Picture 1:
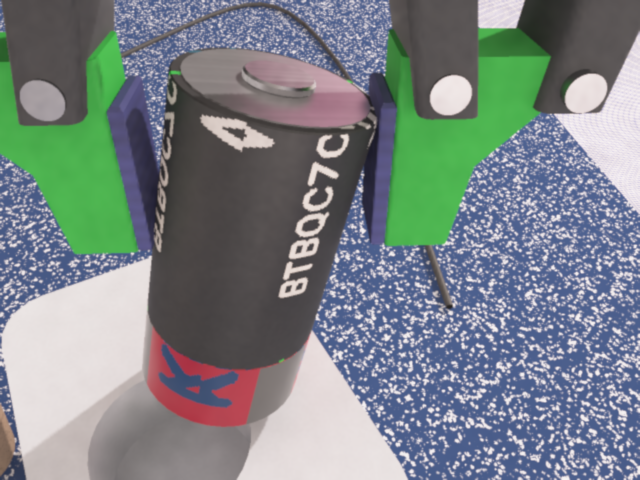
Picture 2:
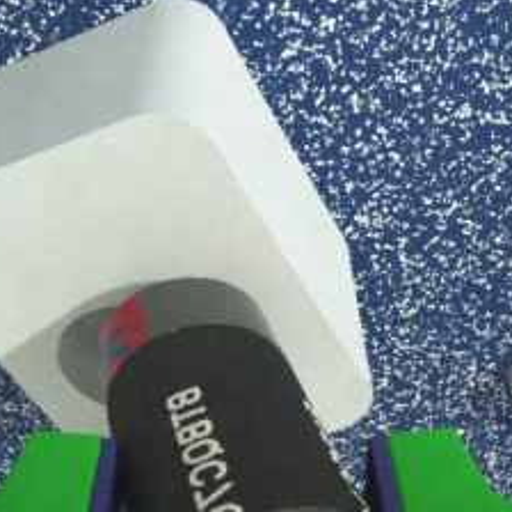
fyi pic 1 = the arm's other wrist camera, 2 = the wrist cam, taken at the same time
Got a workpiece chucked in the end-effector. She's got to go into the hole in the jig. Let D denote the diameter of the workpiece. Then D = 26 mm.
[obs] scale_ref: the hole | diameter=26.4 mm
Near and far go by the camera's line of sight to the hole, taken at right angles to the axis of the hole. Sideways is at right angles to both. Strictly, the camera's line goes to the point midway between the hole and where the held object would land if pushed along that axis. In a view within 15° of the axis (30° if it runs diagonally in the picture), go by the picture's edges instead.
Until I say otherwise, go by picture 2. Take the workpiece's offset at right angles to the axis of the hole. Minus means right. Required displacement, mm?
6.9 mm
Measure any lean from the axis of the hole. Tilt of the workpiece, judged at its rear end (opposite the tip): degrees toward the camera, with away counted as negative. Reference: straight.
12°
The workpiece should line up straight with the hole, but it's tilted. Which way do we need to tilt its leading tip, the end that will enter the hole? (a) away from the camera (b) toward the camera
b
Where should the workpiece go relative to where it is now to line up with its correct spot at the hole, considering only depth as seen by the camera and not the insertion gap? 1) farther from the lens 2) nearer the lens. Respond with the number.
1
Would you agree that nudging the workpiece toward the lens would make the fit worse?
Yes
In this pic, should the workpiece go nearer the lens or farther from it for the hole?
Farther
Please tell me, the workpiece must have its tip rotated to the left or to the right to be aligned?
To the right.
